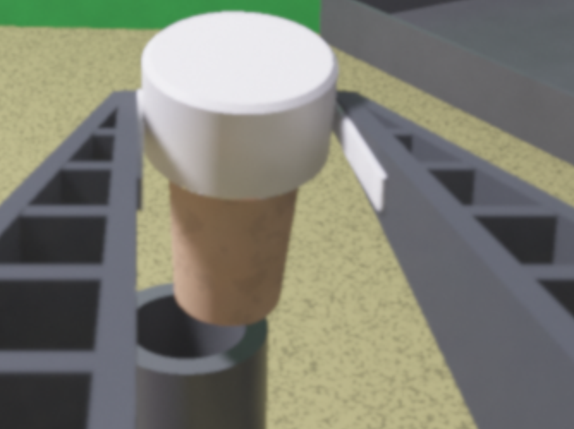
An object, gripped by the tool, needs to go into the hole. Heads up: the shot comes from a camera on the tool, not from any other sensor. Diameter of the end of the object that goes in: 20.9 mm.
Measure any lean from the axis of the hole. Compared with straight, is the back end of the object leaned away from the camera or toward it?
Toward the camera

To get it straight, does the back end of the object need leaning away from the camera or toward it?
Away from the camera

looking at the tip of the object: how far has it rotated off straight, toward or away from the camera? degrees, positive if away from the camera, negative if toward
+10°

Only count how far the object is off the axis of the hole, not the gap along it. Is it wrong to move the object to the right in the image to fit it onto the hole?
Yes

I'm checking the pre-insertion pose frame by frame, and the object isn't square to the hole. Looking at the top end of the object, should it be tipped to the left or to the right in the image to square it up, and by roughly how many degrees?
To the left, about 2°

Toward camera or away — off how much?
5 mm toward the camera.

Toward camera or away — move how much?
5 mm away from the camera.

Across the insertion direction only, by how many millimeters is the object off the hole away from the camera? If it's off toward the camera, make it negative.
-5 mm
